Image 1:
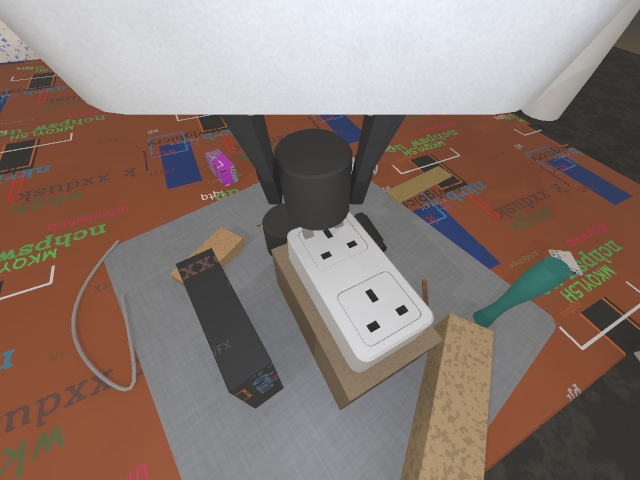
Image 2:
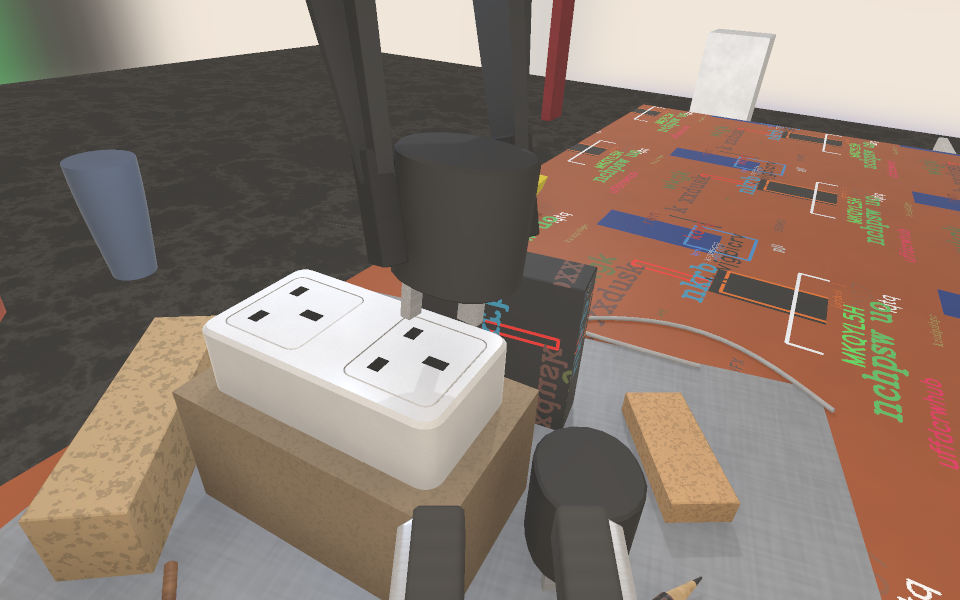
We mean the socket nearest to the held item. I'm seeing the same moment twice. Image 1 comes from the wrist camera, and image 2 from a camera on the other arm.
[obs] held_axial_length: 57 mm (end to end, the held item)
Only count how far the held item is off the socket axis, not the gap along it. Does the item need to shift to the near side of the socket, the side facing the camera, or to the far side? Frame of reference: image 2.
near

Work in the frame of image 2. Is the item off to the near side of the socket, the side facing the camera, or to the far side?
far

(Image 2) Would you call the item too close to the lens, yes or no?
No

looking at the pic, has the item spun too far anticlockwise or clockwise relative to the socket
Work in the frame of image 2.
clockwise

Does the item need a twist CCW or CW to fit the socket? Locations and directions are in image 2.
It needs a 5° twist CCW.

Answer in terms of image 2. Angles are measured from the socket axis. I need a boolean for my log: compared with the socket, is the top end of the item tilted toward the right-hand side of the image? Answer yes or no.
yes

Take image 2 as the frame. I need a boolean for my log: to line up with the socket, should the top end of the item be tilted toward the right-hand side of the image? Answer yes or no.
no

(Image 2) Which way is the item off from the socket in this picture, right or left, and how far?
Right, 12 mm

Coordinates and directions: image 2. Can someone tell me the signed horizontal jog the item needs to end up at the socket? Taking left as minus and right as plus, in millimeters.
-12 mm

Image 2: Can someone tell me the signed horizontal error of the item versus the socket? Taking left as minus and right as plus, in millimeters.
+12 mm

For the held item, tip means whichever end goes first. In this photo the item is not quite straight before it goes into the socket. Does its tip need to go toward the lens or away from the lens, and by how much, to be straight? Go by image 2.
Away from the lens, 2°

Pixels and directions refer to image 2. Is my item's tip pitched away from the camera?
No.

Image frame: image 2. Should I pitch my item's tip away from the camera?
Yes.
